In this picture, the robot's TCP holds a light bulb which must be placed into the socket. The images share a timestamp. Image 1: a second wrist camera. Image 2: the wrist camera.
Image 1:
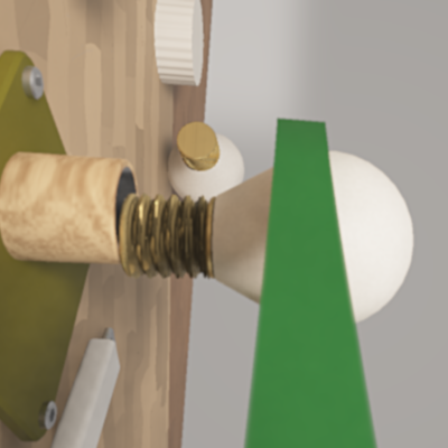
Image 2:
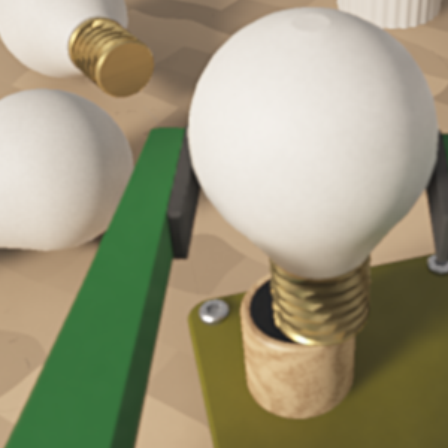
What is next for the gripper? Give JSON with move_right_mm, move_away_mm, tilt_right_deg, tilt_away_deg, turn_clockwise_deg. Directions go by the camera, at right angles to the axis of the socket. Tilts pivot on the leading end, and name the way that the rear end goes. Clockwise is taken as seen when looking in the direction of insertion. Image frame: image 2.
{"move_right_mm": -4.1, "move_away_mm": 2.0, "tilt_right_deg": 2, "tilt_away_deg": 0, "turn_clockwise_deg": 0}
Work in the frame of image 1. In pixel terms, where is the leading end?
[129, 235]
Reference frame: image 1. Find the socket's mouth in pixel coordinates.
[126, 212]
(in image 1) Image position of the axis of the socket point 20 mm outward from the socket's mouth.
[231, 217]
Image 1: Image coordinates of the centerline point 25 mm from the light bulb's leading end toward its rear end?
[258, 238]
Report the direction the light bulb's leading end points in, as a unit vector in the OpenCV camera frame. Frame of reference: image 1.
[-1.00, -0.02, -0.09]
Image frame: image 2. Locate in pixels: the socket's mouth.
[298, 305]
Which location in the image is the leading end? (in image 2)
[322, 312]
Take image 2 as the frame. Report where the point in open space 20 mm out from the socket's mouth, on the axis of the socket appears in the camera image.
[296, 221]
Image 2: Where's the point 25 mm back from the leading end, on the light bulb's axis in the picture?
[318, 203]
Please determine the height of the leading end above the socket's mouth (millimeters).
0.4
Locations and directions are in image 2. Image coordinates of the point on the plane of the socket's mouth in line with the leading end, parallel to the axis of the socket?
[322, 313]
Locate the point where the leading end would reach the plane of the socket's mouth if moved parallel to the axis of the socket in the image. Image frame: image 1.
[127, 235]
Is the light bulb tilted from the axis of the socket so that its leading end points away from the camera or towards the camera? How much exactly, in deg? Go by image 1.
1° away
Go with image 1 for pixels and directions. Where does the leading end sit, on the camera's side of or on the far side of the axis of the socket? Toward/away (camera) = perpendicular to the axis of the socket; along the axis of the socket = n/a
Far side
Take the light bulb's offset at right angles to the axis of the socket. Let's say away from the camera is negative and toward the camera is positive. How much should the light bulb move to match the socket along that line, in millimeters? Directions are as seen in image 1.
+1.0 mm
